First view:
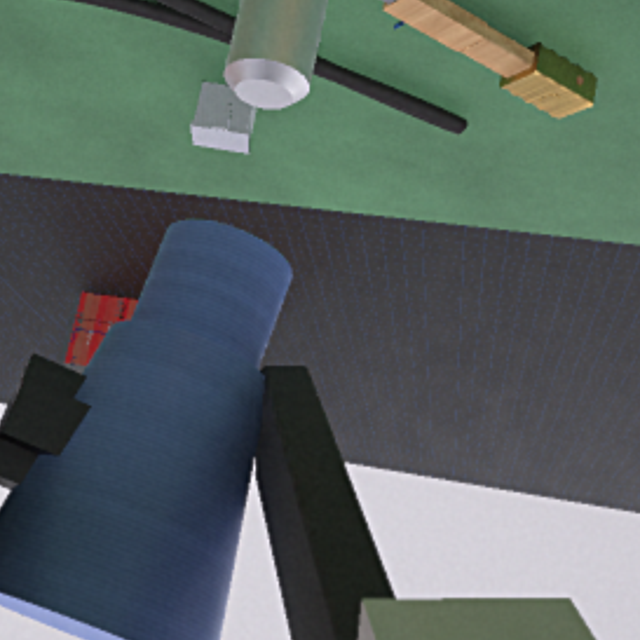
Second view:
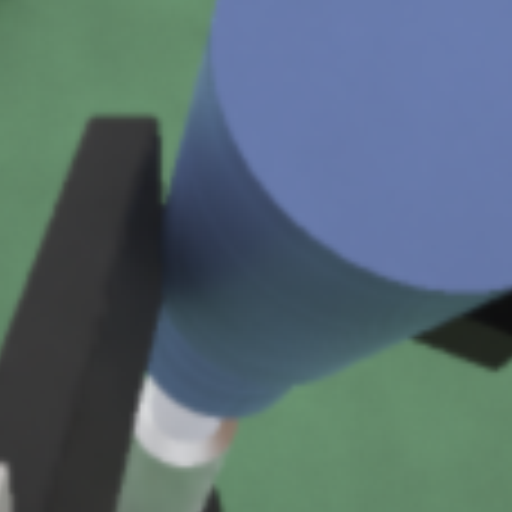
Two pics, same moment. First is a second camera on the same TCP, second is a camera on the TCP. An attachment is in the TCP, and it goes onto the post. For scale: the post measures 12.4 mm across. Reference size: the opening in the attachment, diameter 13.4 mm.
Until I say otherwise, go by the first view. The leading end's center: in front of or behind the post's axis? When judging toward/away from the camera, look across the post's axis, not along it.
In front
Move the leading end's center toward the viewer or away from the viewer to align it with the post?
Away
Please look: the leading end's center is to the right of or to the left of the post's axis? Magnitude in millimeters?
0 mm
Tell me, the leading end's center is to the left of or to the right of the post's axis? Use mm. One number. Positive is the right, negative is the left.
0
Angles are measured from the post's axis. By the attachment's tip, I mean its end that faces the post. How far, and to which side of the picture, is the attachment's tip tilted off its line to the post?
8° to the right
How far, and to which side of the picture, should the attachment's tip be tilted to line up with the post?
8° to the left
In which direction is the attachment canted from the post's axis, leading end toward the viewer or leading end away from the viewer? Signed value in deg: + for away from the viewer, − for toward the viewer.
3
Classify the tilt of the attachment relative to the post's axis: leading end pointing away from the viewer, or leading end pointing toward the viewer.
Away
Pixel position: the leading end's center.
(229, 253)
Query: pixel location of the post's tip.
(263, 94)
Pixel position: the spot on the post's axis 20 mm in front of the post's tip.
(234, 224)
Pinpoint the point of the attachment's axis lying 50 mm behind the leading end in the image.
(95, 601)
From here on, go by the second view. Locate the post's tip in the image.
(187, 408)
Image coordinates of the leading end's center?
(219, 333)
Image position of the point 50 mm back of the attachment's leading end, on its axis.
(408, 105)
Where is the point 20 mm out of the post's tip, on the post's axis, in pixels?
(214, 334)
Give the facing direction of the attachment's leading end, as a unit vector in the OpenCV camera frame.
[-0.38, 0.42, 0.82]
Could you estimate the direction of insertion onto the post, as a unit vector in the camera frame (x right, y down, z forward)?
[-0.25, 0.49, 0.83]
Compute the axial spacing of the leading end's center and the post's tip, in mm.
25 mm
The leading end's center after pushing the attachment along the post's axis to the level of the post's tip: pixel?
(185, 426)
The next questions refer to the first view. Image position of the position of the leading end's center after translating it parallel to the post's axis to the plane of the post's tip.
(266, 87)
